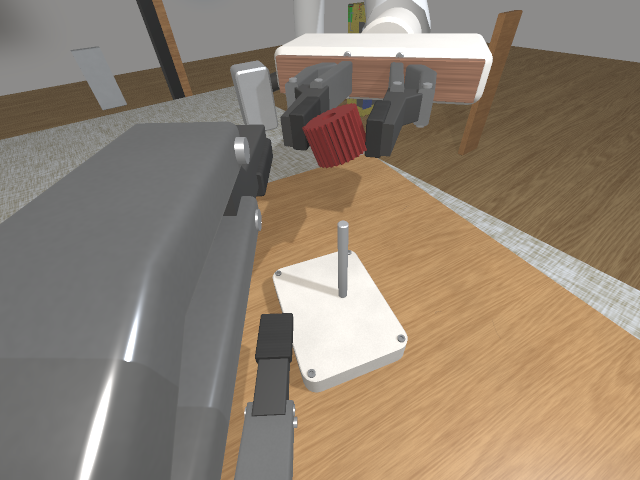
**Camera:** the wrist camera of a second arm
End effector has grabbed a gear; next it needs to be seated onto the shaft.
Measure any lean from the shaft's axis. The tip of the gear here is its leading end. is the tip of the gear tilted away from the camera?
no
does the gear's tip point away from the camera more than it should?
no
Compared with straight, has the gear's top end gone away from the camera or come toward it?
Away
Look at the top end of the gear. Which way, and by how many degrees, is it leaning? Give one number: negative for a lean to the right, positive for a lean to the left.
+20°
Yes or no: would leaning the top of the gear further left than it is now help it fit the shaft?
no
